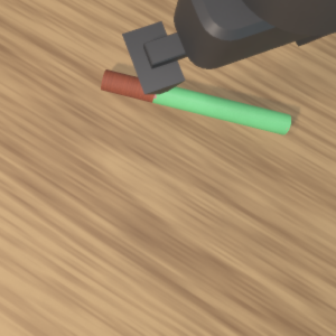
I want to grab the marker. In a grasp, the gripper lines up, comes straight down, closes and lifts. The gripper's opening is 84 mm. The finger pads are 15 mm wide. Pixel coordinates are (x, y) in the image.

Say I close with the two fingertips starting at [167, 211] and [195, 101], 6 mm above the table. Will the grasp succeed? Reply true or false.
false
